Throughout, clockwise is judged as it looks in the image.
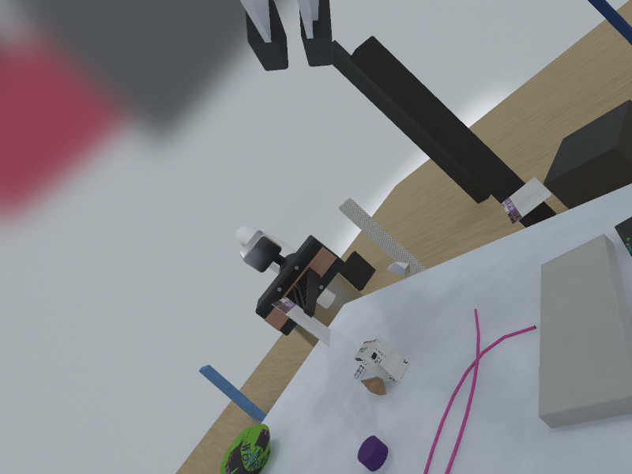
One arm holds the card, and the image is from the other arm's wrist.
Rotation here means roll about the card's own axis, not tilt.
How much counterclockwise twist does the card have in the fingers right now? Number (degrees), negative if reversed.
3

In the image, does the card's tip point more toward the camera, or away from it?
toward

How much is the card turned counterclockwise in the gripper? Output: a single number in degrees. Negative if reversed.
3
